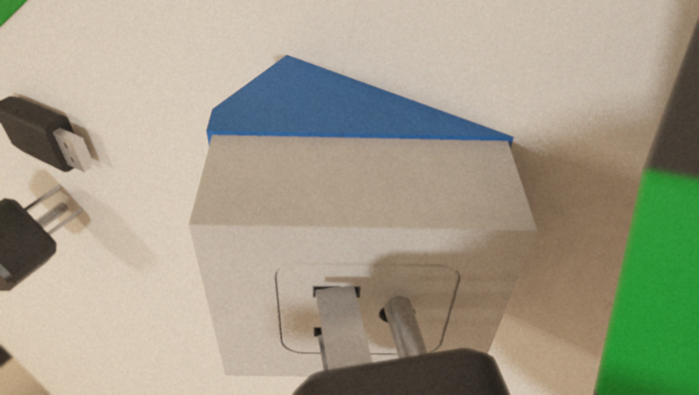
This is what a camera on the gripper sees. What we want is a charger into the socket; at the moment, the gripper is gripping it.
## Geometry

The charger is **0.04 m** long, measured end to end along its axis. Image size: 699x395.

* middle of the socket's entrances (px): (364, 313)
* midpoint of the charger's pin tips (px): (363, 308)
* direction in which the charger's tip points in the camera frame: [-0.18, -0.66, 0.73]
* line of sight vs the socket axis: 56 deg
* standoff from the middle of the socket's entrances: 1.5 mm
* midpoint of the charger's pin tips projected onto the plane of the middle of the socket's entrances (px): (363, 300)
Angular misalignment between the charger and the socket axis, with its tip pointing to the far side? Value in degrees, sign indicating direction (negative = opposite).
2
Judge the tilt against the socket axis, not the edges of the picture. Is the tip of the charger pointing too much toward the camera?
No
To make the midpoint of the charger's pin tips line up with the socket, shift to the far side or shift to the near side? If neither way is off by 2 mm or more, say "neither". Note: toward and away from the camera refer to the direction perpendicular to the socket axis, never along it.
far side
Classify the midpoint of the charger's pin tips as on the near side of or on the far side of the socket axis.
near side
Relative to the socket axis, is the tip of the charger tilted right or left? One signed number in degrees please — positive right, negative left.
-10
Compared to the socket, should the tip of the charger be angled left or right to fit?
Right.
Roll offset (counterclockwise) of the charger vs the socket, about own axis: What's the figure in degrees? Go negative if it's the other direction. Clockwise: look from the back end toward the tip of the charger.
1
